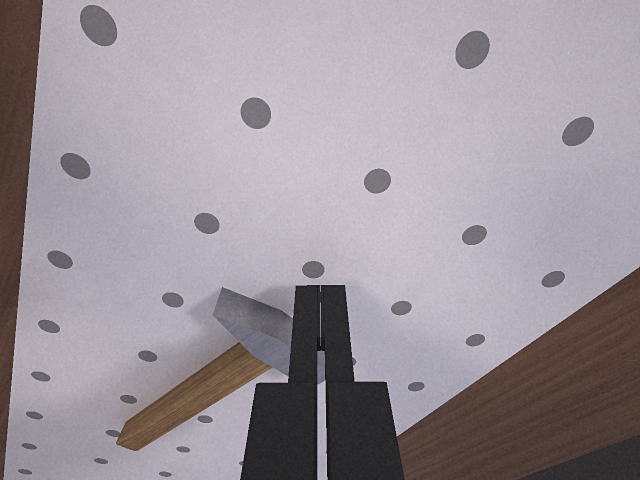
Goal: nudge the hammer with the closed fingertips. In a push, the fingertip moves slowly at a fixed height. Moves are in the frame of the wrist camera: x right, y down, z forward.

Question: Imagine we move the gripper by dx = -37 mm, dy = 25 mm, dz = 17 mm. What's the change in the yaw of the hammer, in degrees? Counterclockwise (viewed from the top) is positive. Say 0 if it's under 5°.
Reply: 27

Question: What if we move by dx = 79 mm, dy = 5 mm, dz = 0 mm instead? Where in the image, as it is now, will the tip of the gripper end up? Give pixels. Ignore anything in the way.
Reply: [478, 302]

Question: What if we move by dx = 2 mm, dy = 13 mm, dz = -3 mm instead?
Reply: [324, 319]
